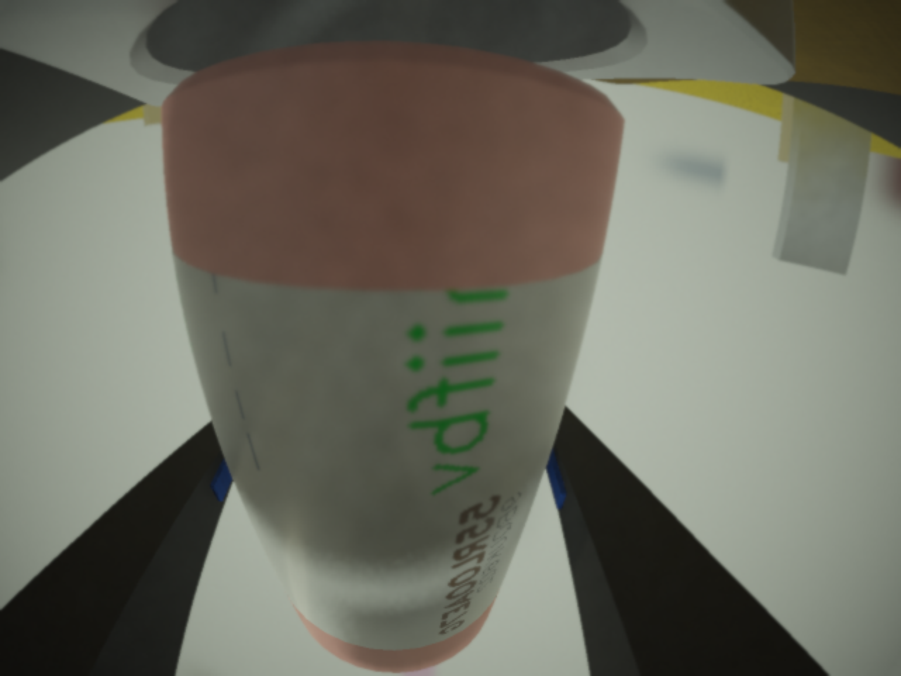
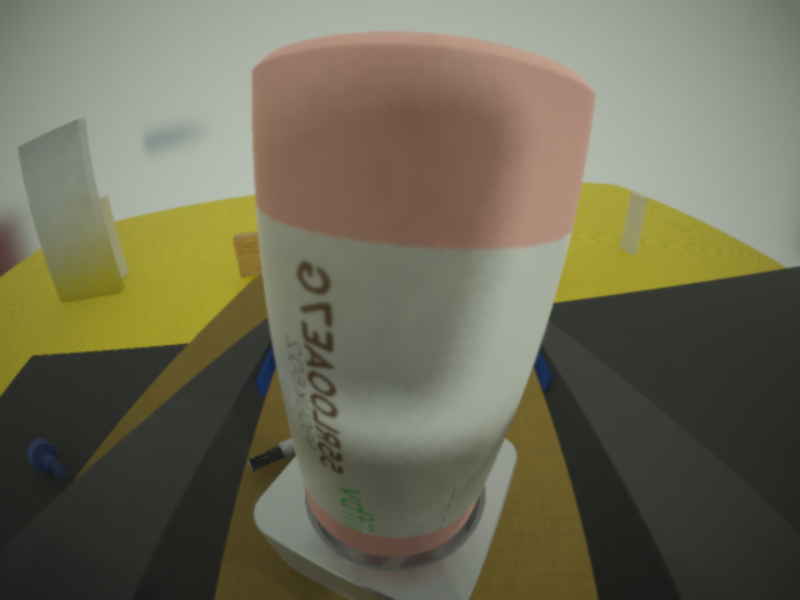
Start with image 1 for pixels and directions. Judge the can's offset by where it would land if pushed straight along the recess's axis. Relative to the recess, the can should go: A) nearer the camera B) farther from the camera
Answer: B

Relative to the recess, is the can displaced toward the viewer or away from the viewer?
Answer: Toward the viewer

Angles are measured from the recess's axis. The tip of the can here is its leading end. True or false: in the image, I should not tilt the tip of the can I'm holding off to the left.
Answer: False

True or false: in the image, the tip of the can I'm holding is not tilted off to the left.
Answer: True

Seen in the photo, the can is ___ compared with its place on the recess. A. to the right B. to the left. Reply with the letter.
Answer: A

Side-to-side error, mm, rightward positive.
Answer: 0.9 mm

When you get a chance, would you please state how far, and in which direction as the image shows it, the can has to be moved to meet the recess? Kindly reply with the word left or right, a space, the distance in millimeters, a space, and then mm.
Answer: left 0.9 mm
